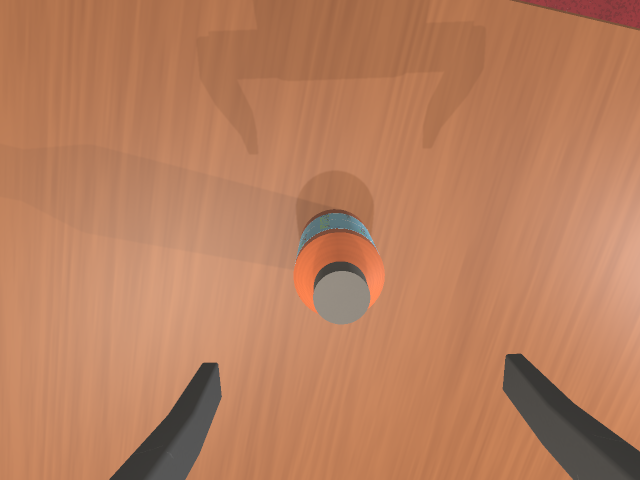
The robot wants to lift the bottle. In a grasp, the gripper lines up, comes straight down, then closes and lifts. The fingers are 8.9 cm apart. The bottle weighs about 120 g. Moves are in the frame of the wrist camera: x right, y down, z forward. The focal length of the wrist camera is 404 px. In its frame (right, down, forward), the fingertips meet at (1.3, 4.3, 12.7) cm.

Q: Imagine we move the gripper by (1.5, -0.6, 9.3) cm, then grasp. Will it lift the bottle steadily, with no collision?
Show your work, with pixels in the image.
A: Open fingertips: (289, 309) and (453, 304)
Their height above the table: 8.3 cm
Way in: clear.
The fingers overlap it by 2.0 cm from their tips.
They meet a corner or a slope.
That's too steep for friction to hold.
Answer: No.
